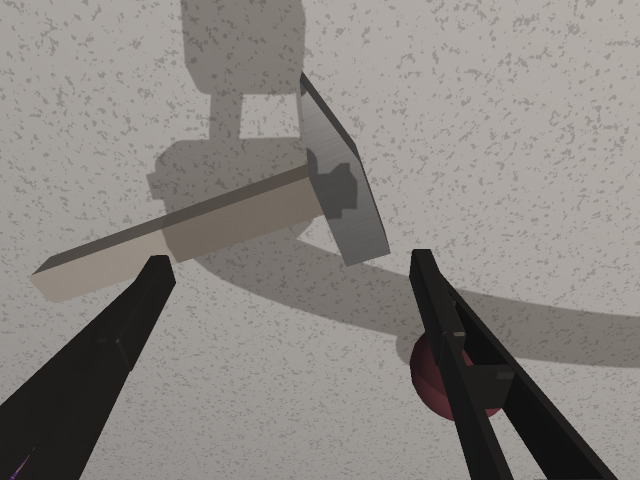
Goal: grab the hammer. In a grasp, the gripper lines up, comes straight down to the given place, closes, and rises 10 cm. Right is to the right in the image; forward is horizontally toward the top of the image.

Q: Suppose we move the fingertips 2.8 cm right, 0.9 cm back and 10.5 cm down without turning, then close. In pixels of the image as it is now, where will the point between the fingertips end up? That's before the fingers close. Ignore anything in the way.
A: (362, 158)

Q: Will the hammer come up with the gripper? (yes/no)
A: yes

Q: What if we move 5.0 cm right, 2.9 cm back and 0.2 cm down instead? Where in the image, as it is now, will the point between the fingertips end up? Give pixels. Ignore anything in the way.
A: (460, 340)

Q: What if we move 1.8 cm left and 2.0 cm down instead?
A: (234, 227)

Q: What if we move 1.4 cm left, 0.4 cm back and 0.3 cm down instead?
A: (241, 269)

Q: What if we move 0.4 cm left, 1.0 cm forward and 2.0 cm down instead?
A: (279, 198)
